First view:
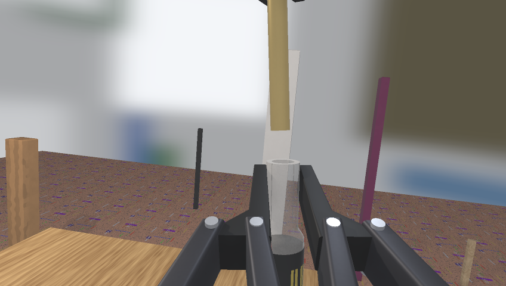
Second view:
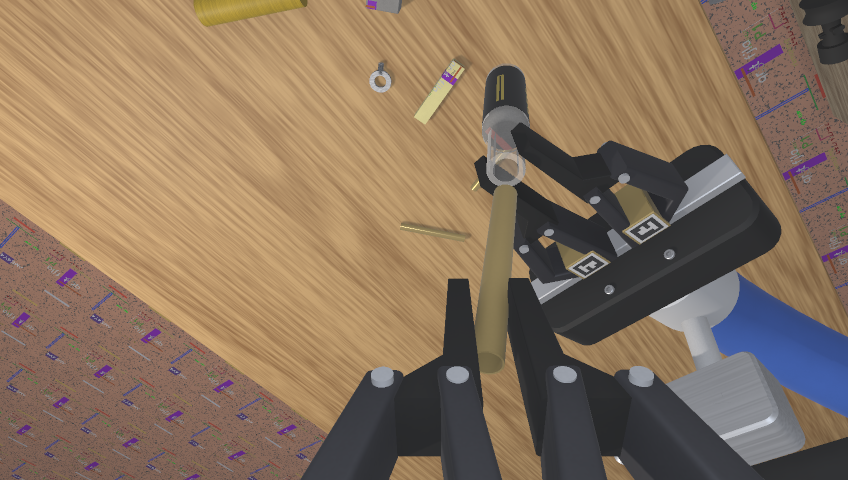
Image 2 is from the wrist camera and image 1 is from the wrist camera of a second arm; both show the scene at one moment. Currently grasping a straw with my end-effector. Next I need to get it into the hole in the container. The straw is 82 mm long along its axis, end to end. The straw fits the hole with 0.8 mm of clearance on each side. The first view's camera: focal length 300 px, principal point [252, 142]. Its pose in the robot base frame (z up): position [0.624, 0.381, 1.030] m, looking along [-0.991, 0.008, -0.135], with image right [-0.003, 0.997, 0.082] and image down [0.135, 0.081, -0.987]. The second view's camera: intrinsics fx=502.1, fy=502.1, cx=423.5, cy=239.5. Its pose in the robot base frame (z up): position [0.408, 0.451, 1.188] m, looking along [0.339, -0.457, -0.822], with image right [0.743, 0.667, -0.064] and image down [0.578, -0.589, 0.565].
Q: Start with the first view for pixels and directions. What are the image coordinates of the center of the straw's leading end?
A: [280, 130]
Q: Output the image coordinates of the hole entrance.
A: [283, 161]
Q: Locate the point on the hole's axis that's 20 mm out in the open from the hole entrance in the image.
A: [284, 119]
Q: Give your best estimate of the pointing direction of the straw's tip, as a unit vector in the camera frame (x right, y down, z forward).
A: [0.03, 1.00, 0.07]
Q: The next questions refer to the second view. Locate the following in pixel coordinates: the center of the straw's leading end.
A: [505, 194]
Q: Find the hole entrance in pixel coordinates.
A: [505, 170]
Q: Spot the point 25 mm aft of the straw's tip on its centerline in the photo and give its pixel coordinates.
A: [501, 232]
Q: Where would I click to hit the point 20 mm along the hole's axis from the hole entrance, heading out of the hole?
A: [506, 196]
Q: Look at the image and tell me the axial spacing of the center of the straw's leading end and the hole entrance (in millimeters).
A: 14.9
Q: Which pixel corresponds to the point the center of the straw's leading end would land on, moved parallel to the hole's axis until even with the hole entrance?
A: [505, 175]
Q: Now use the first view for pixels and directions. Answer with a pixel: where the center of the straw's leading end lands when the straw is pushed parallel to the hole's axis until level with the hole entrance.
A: [279, 162]
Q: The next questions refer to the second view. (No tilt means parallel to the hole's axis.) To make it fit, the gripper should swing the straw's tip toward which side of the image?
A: Left
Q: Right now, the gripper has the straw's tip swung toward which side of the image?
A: Right
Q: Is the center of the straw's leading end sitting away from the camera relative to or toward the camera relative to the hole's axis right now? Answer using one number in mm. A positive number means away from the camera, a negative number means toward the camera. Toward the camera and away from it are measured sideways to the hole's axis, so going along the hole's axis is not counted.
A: 2.4
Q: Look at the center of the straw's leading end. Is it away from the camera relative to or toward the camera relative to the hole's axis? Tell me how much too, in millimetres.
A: 2.4 mm away
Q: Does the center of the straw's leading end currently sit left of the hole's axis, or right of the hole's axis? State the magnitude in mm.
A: 0.2 mm left
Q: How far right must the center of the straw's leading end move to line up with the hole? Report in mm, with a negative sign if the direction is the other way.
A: 0.2
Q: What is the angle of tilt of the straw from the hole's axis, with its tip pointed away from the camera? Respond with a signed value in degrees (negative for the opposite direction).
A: 0
